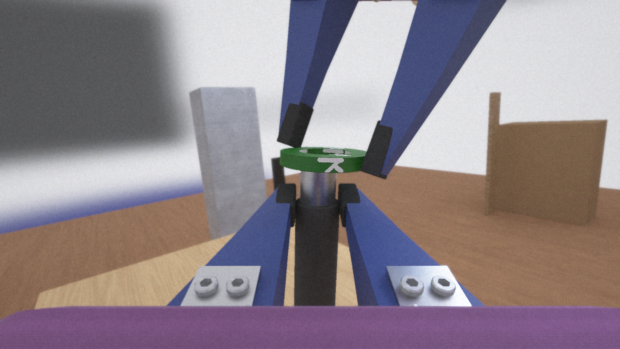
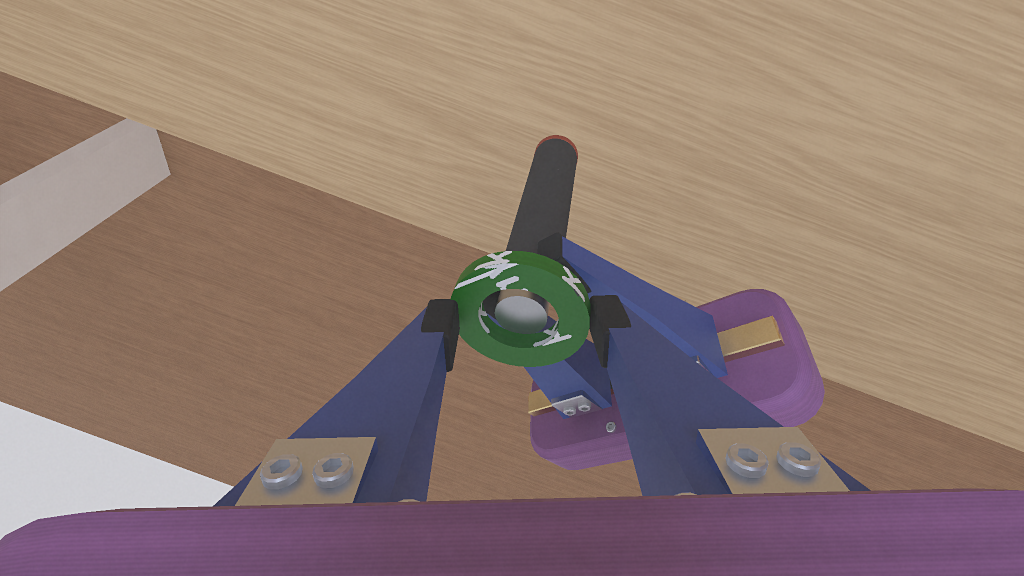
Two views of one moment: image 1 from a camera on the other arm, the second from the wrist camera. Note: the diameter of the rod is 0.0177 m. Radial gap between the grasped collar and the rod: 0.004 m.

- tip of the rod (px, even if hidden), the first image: x=318, y=166
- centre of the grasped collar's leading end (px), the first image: x=324, y=164
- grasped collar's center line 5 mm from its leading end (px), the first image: x=325, y=154
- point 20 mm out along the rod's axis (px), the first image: x=320, y=124
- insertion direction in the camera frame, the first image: [-0.02, 0.98, 0.20]
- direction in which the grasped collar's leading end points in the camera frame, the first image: [-0.03, 0.98, 0.20]
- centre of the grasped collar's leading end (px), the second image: x=521, y=306
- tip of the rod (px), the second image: x=520, y=316
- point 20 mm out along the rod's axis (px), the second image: x=510, y=361
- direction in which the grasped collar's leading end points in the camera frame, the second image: [0.17, -0.64, 0.75]
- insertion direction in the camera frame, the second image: [0.17, -0.64, 0.75]
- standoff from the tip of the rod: 0.2 mm
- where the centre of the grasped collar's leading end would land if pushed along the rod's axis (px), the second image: x=521, y=305
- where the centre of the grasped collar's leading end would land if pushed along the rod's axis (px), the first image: x=324, y=164

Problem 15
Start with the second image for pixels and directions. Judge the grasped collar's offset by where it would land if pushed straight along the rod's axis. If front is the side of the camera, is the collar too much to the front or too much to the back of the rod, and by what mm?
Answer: Too much to the front, 4.8 mm.

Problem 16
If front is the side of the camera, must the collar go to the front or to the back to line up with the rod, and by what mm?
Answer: To the back, 4.8 mm.

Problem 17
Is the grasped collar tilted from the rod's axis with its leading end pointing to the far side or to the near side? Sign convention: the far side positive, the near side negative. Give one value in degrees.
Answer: 0
